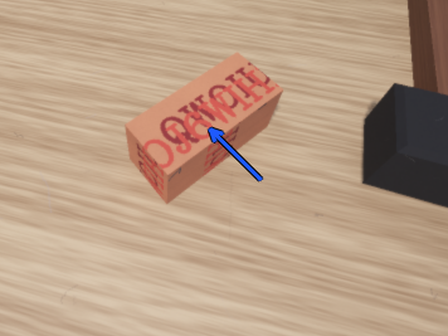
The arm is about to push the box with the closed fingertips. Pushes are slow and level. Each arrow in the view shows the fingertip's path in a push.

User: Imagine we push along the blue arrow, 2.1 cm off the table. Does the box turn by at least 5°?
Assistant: No.
